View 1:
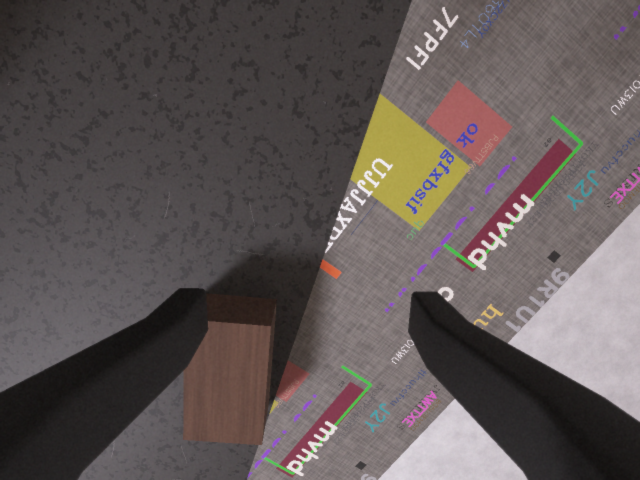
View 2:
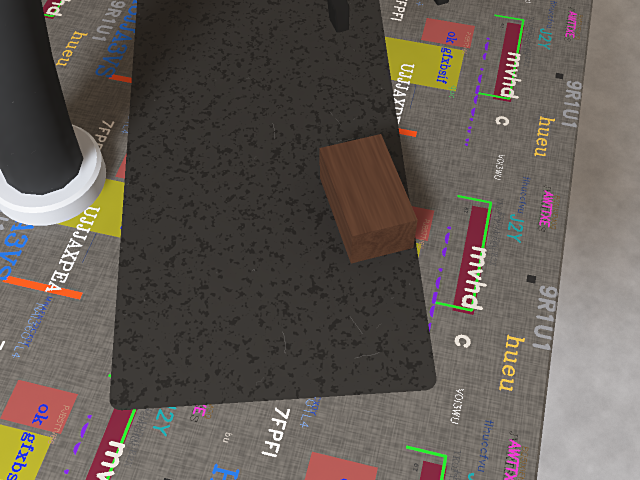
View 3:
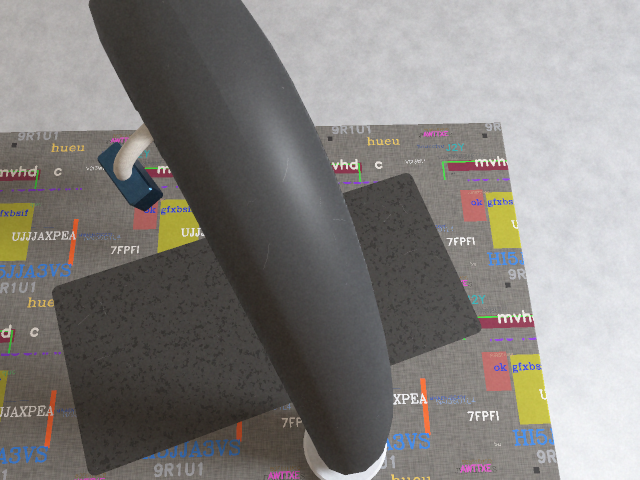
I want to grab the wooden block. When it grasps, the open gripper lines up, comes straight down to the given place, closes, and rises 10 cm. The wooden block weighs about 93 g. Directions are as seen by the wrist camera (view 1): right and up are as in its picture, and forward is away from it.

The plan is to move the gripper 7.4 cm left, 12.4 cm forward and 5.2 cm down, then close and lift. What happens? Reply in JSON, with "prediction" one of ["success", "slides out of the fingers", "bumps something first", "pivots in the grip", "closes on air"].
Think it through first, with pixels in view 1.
Open fingertips: (154, 353) and (256, 354)
Their height above the table: 0.7 cm
Way in: a finger hits the wooden block at (250, 370).
Answer: {"prediction": "bumps something first"}
